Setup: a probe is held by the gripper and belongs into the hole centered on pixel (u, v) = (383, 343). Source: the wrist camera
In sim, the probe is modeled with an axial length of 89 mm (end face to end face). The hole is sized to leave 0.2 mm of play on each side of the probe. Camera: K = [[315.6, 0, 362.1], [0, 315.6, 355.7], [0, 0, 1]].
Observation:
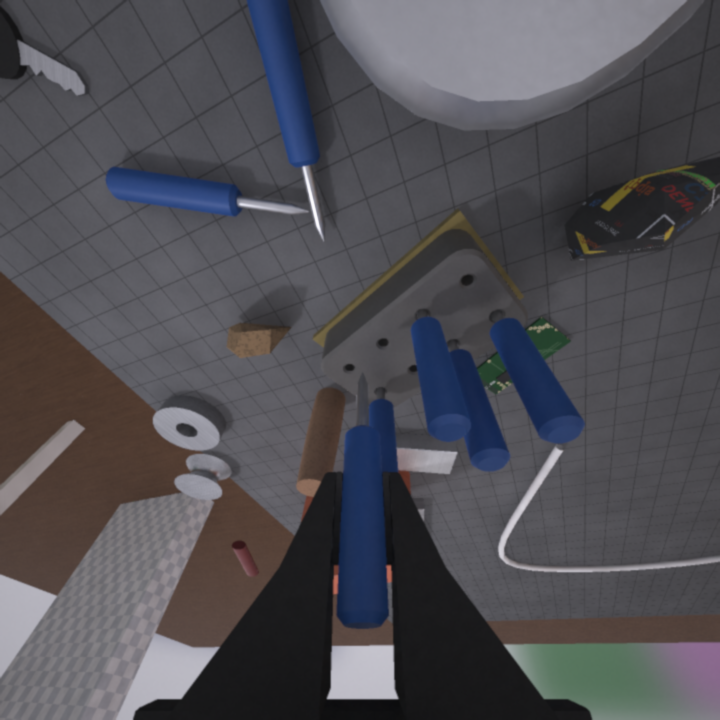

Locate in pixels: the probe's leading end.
(362, 373)

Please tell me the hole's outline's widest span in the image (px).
11 px

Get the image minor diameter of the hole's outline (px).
8 px

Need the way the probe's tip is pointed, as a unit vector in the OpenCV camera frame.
[0.00, -0.67, 0.74]

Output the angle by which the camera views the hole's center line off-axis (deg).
38 deg

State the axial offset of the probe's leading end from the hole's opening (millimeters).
20.6 mm

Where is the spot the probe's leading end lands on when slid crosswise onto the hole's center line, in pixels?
(385, 371)

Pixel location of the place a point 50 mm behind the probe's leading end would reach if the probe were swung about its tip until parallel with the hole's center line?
(360, 474)

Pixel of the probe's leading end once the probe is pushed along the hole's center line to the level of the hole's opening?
(363, 345)

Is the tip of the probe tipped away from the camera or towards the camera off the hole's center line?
towards

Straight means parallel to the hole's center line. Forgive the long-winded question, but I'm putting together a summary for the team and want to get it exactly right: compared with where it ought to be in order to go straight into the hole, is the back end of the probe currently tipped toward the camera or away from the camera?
Away

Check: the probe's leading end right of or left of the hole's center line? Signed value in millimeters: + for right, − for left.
-10.3

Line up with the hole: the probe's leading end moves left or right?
right

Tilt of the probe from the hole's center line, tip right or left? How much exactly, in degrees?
left, 1 deg

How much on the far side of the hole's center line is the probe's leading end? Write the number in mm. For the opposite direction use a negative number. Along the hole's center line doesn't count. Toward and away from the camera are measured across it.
0.8
